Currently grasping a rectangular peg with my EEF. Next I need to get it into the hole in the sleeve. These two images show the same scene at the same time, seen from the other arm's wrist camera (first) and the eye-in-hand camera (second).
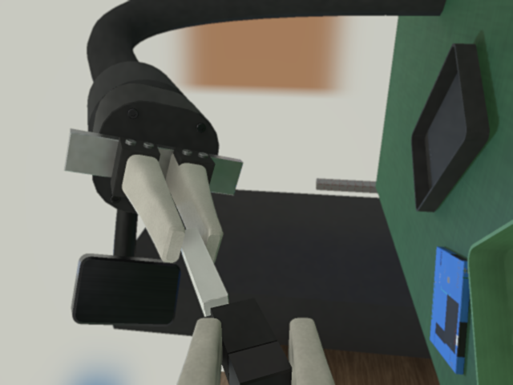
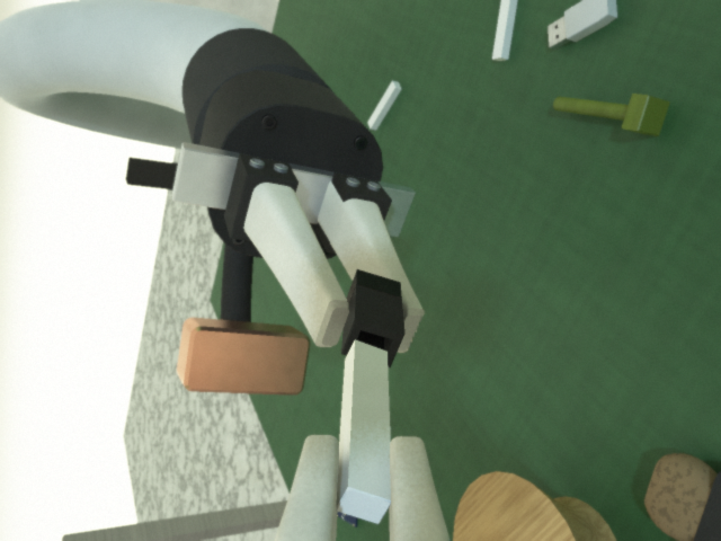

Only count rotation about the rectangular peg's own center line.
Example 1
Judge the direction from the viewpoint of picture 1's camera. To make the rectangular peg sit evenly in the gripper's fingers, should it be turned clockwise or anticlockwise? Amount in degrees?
22 degrees clockwise

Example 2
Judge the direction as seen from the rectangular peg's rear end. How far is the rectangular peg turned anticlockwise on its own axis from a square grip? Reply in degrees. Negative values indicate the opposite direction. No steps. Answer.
-22
